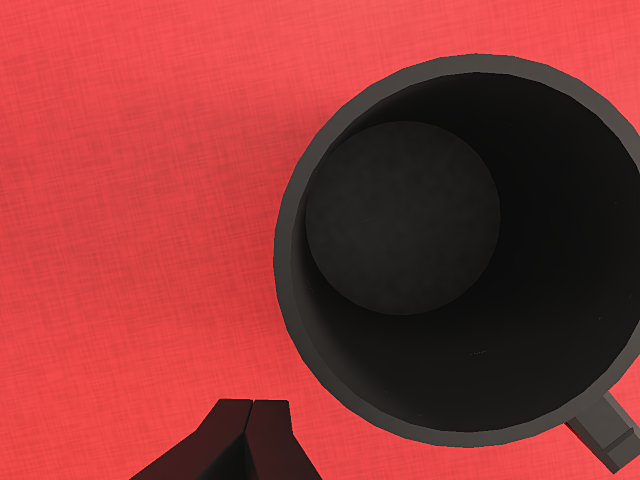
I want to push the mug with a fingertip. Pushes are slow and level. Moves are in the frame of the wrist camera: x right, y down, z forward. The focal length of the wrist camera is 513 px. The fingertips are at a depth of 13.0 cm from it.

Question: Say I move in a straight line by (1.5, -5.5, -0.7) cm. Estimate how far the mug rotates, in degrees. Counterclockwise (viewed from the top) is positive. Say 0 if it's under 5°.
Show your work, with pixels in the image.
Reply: The push goes from (253, 438) to (311, 221).
In the image, it goes mostly up.
The center of mass is at (433, 245). Projected to the push's height, it's at (464, 265).
The push's line passes left of the center of mass.
Pushing up, left of the center of mass, turns it clockwise.
Answer: -36
